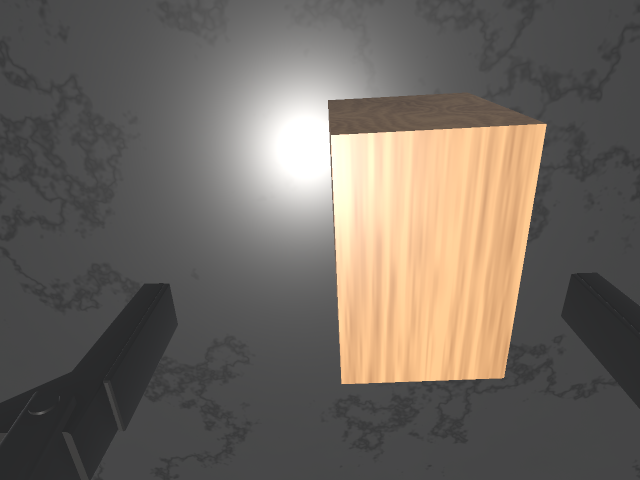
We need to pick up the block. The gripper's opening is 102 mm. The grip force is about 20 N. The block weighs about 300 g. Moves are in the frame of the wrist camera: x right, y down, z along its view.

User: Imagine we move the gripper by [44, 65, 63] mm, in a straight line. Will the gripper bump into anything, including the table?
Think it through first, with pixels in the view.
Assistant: Path of the gripper's tip: [368, 299] to [458, 438]
Height above the table: 114 mm to 85 mm
Nothing is in the way.
Answer: No.

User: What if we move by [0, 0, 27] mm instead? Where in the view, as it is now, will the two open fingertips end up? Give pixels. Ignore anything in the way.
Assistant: [202, 292] and [518, 284]

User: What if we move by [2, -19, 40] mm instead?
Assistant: [218, 233] and [507, 226]

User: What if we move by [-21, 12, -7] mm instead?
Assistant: [82, 357] and [496, 348]

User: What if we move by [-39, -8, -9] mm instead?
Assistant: [0, 275] and [423, 265]
